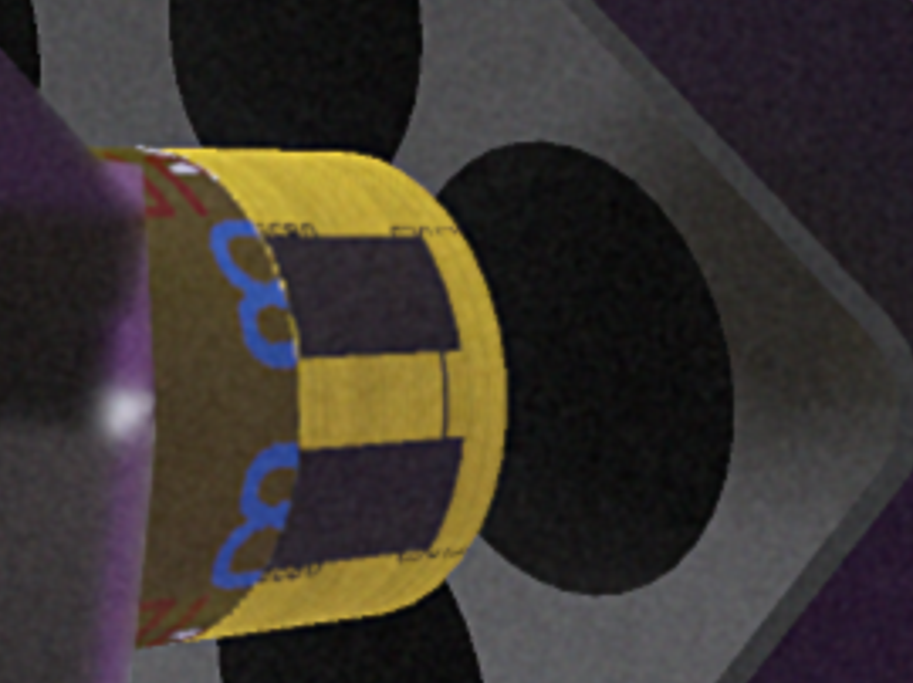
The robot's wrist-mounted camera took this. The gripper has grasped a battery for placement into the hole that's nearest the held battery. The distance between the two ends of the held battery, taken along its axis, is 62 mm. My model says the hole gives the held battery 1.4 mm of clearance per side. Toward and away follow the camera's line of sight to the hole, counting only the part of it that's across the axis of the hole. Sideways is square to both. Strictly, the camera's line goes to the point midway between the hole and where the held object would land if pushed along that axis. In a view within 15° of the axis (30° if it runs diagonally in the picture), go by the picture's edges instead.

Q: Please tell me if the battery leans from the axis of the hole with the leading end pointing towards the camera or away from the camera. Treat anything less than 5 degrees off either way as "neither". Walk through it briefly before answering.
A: Leading end at (345, 377)
10 mm back along its center line: (244, 383)
If it were straight, that would be at (243, 397)
The difference has a component of 3.3 px towards the camera
At about 8.71 px/mm, that's 3.3 / 8.71 = 0.4 mm
Its tail end leans asin(0.4 / 10) = 2° that way, so its leading end points away from the camera
Answer: neither

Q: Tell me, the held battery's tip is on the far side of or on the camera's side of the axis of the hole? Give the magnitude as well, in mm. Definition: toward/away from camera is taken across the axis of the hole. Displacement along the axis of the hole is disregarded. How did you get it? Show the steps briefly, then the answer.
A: Leading end at (345, 377), hole at (554, 364)
Gap along the axis ≈ 23.3 mm
Pushed straight in, it lands at (557, 336)
Its miss has a component of 9.6 px towards the camera
Scale that way ≈ 9.0 px/mm
Offset = 9.6 / 9.0 = 1.1 mm
Answer: camera's side, 1.1 mm

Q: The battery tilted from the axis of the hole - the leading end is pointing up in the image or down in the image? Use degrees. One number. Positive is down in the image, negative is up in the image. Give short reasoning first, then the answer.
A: Leading end at (345, 377)
10 mm back along its center line: (244, 383)
If it were straight, that would be at (243, 397)
The difference has a component of 13.6 px up in the image
At about 14.5 px/mm, that's 13.6 / 14.5 = 0.9 mm
Its tail end leans asin(0.9 / 10) = 5° that way, so its leading end points down in the image
Answer: 5
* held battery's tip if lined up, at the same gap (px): (342, 407)
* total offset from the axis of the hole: 2.3 mm
